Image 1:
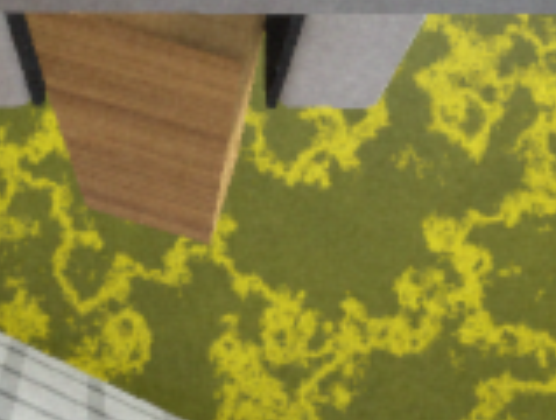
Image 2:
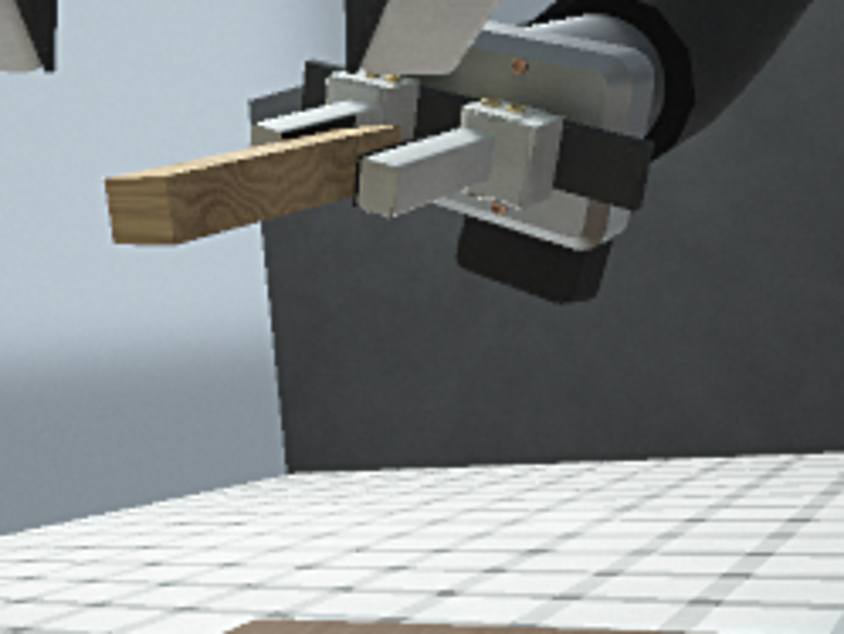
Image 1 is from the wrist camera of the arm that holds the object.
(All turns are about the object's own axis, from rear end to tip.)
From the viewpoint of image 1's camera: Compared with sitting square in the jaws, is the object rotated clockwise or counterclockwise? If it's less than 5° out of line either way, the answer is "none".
Clockwise
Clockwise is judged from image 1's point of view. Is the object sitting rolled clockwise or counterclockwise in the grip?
Clockwise
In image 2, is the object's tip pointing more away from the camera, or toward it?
Toward
